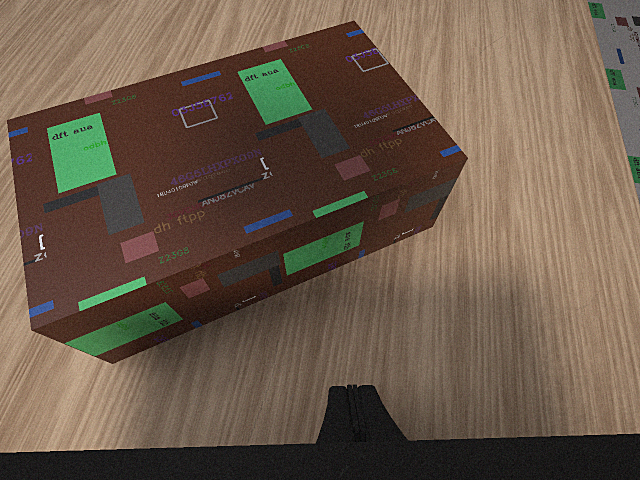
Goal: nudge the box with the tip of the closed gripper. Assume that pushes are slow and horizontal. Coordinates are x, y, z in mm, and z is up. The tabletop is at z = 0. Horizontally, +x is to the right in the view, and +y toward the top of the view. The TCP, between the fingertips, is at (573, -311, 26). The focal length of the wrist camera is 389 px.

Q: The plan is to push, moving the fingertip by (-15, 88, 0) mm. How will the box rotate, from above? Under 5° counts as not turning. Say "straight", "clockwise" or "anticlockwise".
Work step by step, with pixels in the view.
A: The push goes from (351, 395) to (306, 154).
In the view, it goes mostly up.
The center of mass is at (242, 179). Projected to the push's height, it's at (241, 173).
The push's line passes right of the center of mass.
Pushing up, right of the center of mass, turns it counterclockwise.
Answer: anticlockwise

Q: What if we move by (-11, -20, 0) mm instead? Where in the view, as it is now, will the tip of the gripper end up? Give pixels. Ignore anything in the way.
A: (312, 476)

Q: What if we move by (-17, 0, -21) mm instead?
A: (296, 403)

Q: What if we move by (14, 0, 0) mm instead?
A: (402, 395)

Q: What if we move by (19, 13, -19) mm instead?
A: (400, 361)
